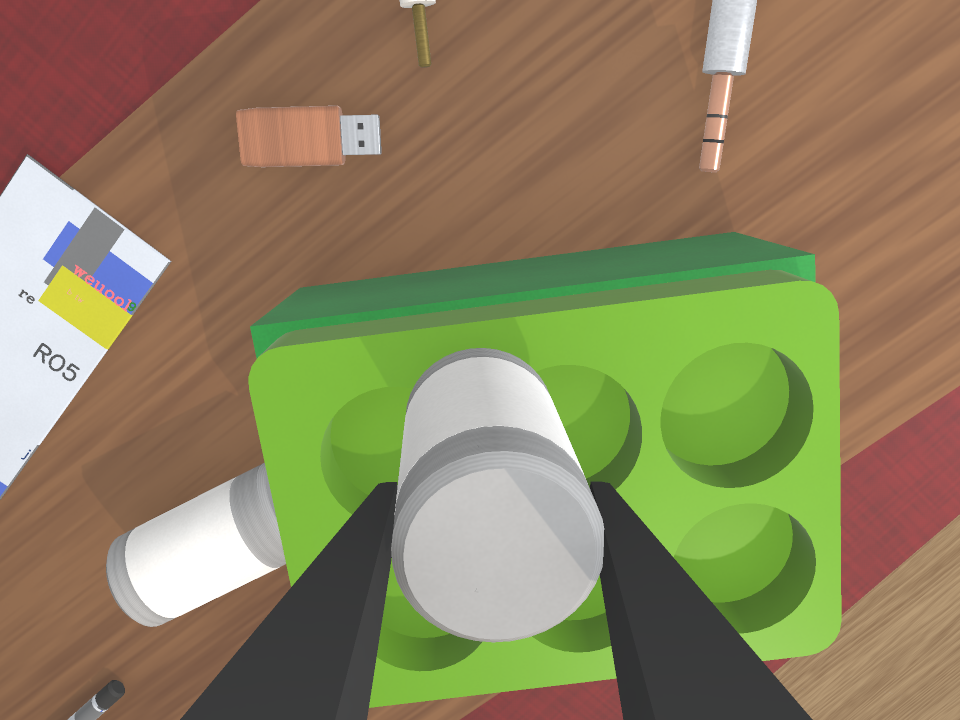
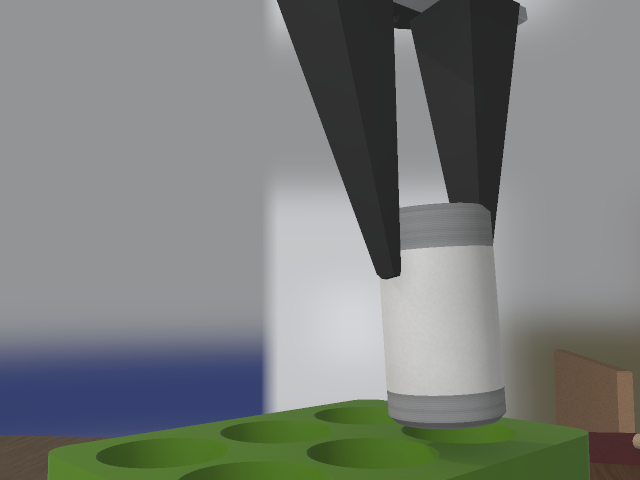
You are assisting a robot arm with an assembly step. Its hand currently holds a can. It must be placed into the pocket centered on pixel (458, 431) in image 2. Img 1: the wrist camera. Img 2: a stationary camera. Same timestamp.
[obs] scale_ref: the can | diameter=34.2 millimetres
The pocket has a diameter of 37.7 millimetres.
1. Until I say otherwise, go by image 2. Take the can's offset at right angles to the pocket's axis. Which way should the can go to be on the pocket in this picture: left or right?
right
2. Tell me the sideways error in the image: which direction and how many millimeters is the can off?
Left, 3.5 mm
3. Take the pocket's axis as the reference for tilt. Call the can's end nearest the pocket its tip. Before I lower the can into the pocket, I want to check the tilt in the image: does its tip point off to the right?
Yes
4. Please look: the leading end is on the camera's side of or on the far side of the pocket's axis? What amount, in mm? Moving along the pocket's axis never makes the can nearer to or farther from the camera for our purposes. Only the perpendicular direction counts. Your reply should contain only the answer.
camera's side, 24.5 mm
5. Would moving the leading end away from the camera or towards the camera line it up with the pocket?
away
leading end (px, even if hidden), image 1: (479, 415)
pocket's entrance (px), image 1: (396, 459)
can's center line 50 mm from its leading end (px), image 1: (494, 519)
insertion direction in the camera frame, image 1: [-0.02, -0.25, 0.97]
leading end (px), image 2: (447, 418)
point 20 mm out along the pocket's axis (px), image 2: (457, 369)
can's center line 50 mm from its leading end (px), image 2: (434, 250)
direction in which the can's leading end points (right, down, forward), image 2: [0.06, 0.99, -0.09]
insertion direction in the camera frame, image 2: [0.01, 1.00, -0.09]
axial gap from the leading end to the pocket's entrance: 8.1 mm
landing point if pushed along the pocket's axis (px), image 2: (447, 447)
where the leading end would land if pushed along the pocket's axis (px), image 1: (478, 405)
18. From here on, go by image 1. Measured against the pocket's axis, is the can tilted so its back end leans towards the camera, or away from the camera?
away
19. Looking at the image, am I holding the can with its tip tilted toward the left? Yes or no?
Yes
